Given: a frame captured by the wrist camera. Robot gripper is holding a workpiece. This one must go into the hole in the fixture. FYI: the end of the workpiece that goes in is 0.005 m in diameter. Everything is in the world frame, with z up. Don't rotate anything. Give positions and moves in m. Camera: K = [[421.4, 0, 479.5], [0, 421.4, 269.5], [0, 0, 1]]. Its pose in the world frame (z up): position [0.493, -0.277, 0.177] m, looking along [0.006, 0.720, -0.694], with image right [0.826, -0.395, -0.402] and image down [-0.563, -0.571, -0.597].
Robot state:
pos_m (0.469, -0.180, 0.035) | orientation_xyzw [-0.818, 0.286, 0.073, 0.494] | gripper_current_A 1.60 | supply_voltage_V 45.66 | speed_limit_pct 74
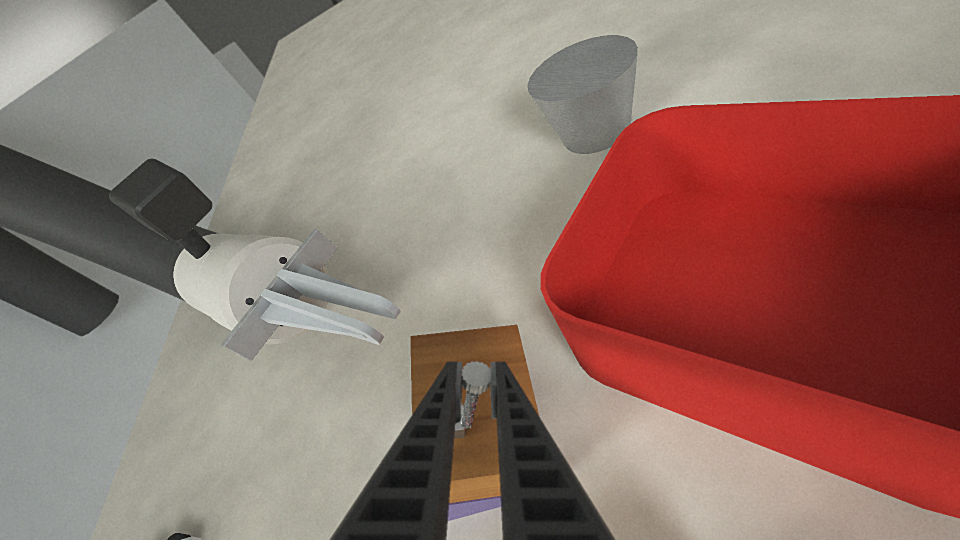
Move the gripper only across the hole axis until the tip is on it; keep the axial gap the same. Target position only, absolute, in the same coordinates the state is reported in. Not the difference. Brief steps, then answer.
Now at (0.469, -0.180, 0.035)
Move by (-0.003, 0.006, 0.002)
x: 0.469 - 0.003 = 0.466
y: -0.180 + 0.006 = -0.174
z: 0.035 + 0.002 = 0.037
So: (0.466, -0.174, 0.037)
